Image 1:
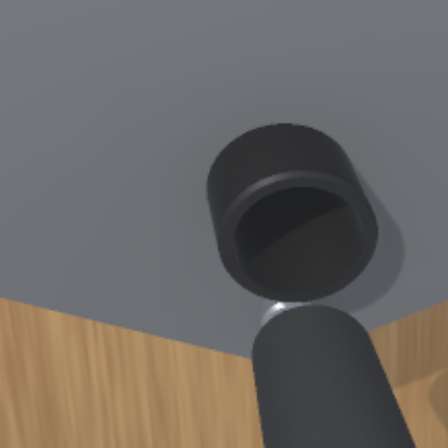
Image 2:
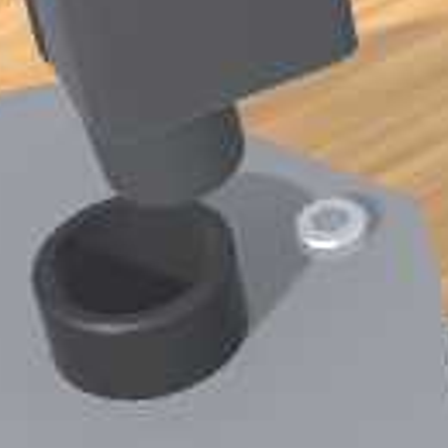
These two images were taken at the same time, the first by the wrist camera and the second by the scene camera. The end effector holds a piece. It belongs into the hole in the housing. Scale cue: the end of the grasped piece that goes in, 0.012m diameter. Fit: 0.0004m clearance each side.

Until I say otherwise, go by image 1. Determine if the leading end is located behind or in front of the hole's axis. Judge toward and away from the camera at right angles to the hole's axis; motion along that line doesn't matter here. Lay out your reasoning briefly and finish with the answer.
Image 1: leading end at (312, 356), hole at (298, 241)
Image 2: leading end at (174, 155), hole at (132, 256)
Let g be the gap along the axis, d the offset away from image 1's camera, and s the offset to the right in image 1
s ≈ -2.0 mm
In image 1 it looks 9.1 mm out along the axis: 0.69 g + 0.73 d + 0.01 s = 9.1
In image 2 it looks 4.9 mm across the axis (right is positive): 0.86 d - 0.51 s = 4.9
Solving: g = 8.4 mm, d = 4.5 mm
Answer: behind
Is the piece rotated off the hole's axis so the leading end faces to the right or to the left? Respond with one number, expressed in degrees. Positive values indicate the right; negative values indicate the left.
1
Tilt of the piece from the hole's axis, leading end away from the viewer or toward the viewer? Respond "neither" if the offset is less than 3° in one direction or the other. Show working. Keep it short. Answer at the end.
If it were straight, the piece would be seen about 49° from end-on
It's seen about 44° from end-on
Its rear end leans 49 - 44 = 5° toward the viewer, so its leading end points away from the viewer
Answer: away
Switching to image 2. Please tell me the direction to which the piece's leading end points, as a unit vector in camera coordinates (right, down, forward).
[0.08, 0.72, 0.69]
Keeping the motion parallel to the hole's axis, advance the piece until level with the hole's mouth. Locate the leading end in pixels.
(193, 236)
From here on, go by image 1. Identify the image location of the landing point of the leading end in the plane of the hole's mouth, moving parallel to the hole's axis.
(289, 281)
